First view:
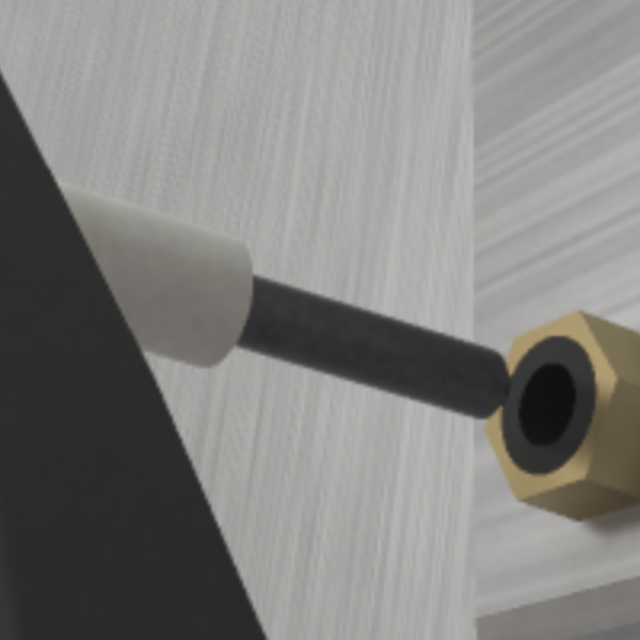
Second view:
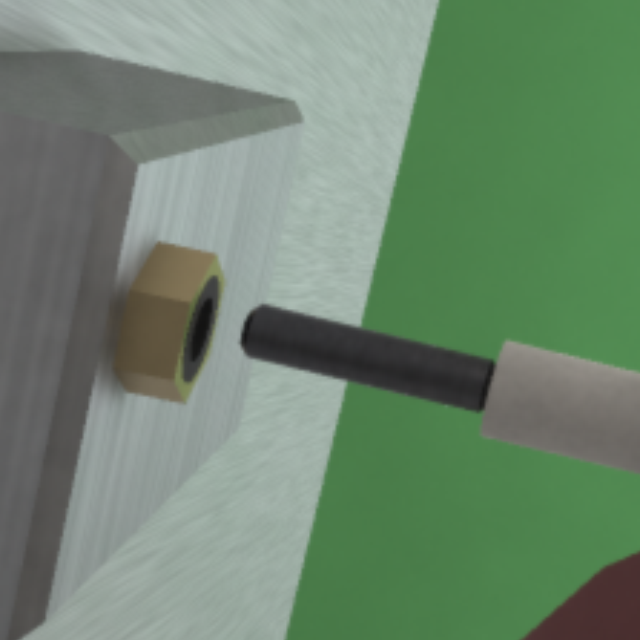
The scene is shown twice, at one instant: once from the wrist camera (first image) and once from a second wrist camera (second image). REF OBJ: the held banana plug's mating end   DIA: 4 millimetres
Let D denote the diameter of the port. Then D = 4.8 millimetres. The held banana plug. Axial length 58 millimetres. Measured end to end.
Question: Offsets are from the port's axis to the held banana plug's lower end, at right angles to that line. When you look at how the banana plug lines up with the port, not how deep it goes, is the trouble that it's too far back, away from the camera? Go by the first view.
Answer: Yes
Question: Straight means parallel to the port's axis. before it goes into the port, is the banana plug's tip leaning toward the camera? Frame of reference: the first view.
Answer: no
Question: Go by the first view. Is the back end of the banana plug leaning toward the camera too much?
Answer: Yes
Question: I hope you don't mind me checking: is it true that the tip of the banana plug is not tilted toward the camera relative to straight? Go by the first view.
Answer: Yes
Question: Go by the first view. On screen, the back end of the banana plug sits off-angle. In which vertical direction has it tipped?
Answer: Down
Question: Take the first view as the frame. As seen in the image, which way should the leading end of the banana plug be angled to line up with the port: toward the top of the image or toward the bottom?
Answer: bottom
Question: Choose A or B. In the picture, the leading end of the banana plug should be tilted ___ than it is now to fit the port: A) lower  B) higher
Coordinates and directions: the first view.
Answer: A
